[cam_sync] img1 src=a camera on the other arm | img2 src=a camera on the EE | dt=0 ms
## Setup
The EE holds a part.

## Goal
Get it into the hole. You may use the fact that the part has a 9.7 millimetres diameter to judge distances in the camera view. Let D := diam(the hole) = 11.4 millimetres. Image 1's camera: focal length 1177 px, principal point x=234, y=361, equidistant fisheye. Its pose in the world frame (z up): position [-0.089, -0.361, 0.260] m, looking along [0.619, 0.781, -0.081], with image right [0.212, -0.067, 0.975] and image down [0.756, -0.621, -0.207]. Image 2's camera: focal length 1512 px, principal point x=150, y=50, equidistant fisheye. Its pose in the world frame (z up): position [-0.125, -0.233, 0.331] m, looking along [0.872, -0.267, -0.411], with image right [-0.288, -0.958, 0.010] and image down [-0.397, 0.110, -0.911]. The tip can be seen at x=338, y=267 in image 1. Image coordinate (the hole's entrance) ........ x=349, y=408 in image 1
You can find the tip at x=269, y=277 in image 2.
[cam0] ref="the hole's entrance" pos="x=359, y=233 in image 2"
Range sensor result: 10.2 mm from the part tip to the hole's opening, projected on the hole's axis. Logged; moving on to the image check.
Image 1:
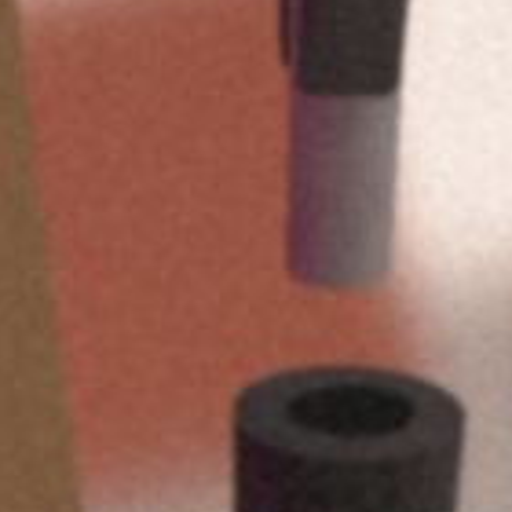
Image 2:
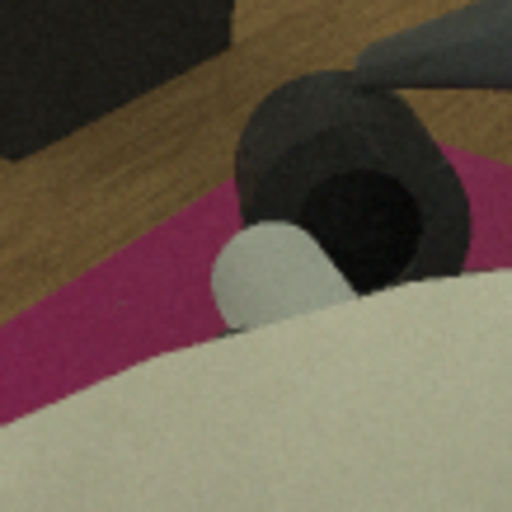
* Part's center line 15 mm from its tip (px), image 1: x=345, y=110
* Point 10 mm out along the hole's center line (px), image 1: x=354, y=299
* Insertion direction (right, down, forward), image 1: [-0.01, 0.93, 0.37]
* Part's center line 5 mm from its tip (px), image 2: x=282, y=299
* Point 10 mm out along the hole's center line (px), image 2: x=374, y=270
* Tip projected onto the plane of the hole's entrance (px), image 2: x=262, y=239
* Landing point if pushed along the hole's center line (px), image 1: x=334, y=370
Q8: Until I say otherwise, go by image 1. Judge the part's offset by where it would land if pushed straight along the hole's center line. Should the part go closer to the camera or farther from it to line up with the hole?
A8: Closer
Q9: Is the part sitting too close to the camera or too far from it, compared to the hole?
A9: Too far
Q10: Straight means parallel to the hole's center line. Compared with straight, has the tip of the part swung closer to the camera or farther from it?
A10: farther
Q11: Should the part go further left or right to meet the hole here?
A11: right
